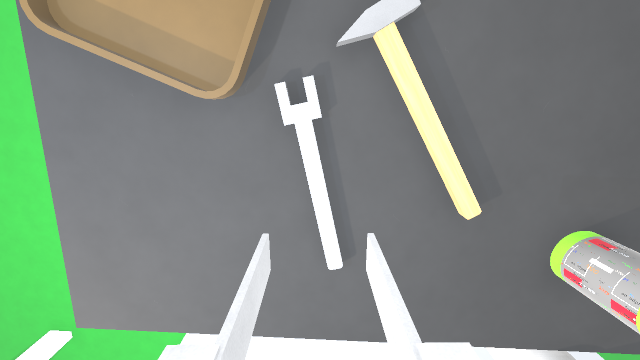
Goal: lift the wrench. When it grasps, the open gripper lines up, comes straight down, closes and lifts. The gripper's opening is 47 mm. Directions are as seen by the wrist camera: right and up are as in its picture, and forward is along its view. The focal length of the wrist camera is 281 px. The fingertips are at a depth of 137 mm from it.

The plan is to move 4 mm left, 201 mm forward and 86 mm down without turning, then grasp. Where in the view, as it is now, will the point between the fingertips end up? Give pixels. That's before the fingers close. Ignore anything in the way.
(316, 280)

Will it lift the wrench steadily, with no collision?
No.
